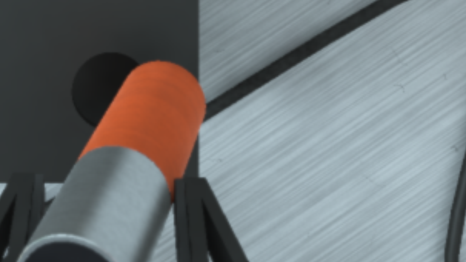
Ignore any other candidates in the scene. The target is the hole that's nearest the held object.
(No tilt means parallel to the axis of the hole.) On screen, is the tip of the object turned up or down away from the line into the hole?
up

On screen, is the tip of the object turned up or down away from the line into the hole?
up

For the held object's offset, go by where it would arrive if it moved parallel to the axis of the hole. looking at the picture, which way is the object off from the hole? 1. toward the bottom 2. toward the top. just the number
2

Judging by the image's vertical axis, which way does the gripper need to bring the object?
Down

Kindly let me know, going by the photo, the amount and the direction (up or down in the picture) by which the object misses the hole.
Up, 2.9 mm

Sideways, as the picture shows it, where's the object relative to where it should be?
Too far right

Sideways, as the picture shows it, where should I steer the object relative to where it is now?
Further left

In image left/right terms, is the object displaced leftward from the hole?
No

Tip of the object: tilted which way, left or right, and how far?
16.6° to the right
